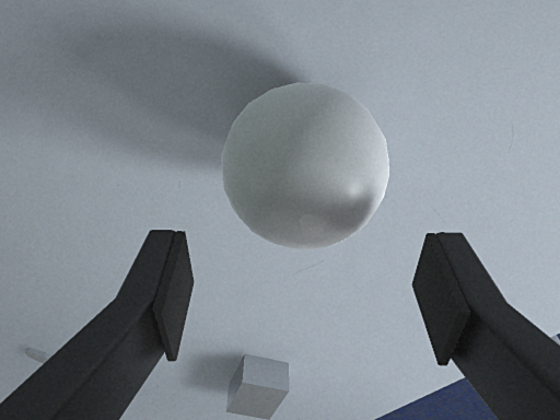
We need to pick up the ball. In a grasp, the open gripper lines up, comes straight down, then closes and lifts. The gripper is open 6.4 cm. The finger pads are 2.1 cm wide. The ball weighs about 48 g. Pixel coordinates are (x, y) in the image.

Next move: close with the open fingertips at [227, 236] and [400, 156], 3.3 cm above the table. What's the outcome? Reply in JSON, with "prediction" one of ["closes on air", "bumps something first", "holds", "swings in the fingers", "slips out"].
{"prediction": "holds"}
